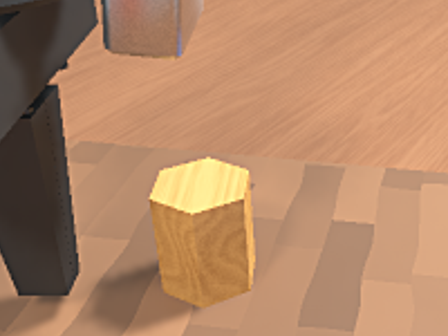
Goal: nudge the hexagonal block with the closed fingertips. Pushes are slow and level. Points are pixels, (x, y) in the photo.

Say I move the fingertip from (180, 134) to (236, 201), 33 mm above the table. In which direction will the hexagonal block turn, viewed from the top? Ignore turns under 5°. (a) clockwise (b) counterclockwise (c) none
a
